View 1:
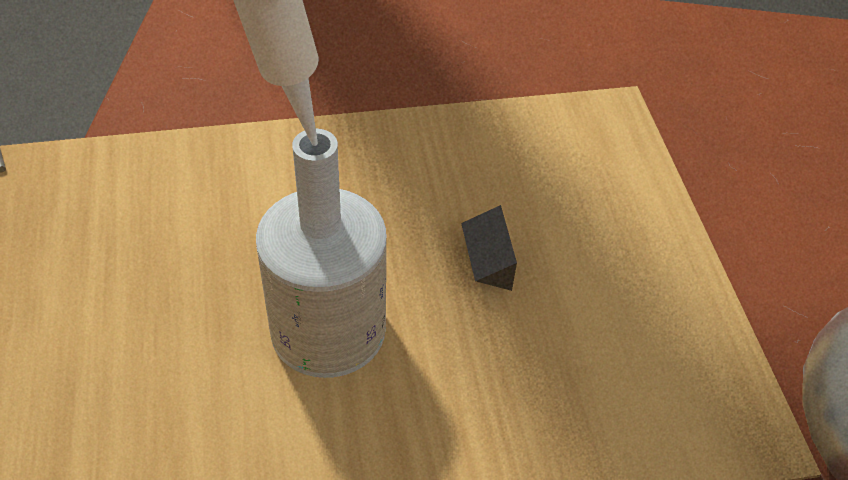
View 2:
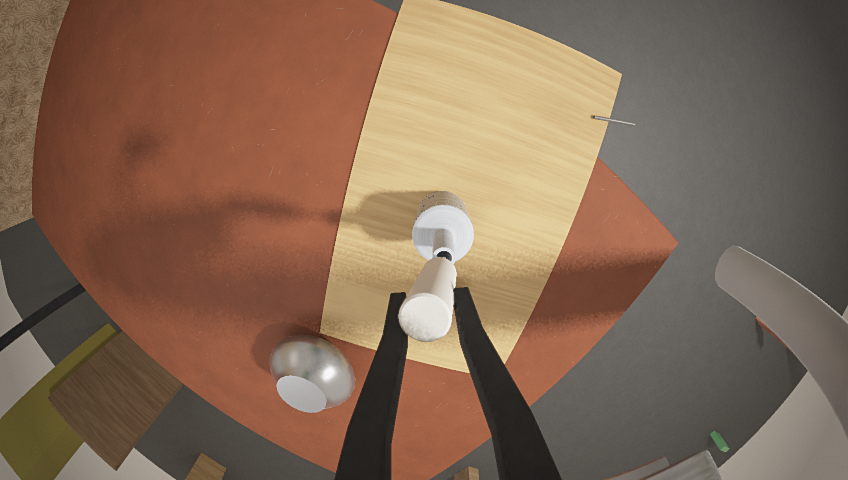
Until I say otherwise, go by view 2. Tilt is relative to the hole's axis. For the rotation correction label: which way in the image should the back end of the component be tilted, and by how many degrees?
Right, 4°

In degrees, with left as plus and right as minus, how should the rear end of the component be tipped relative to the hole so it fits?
-4°

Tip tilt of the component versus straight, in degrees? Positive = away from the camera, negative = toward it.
+11°
